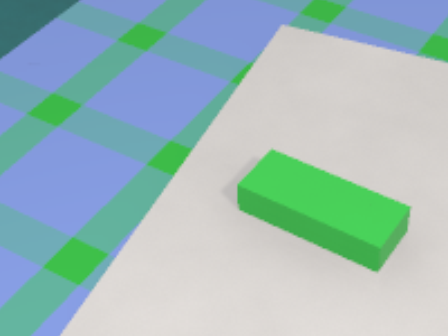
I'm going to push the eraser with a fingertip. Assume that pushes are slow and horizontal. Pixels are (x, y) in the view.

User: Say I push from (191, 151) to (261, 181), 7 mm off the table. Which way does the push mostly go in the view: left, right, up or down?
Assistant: right

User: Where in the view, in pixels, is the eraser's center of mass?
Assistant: (322, 208)

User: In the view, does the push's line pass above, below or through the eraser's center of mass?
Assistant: Through it

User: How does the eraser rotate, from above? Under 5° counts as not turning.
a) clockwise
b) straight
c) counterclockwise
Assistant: b
